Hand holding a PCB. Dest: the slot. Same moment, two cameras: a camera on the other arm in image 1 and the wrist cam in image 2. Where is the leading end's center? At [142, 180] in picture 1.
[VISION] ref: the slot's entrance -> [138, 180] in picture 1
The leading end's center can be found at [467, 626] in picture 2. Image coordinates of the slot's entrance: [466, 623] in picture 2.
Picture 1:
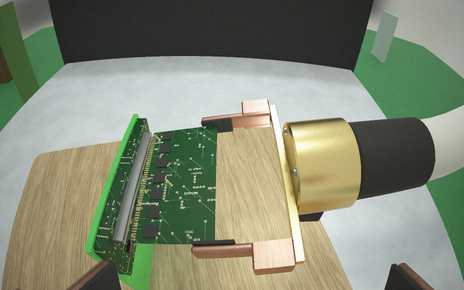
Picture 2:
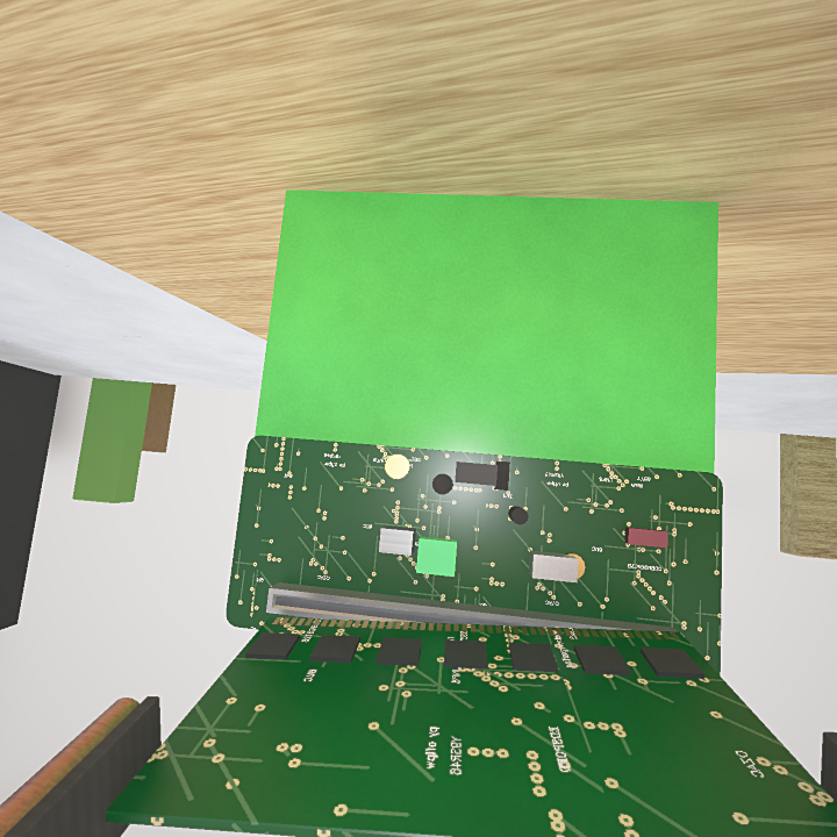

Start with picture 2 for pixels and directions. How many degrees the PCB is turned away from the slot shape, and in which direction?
4° counterclockwise

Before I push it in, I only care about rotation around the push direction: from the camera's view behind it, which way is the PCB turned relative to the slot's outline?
Counterclockwise

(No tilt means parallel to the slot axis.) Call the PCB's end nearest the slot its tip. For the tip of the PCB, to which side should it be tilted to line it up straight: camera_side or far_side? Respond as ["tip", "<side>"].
["tip", "far_side"]

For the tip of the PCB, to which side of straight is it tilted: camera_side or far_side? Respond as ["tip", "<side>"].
["tip", "camera_side"]
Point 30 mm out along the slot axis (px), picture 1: [177, 181]
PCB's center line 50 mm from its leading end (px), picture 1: [206, 175]
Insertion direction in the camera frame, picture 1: [-1.00, -0.01, -0.05]
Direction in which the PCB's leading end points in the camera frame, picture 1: [-0.99, 0.10, 0.09]
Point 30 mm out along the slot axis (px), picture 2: [468, 671]
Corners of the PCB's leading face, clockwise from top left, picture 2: [280, 616], [667, 631], [667, 637], [280, 623]
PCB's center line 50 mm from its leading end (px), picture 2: [472, 800]
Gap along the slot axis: 3.0 mm
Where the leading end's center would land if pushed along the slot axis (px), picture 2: [467, 623]
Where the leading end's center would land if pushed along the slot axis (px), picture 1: [138, 180]
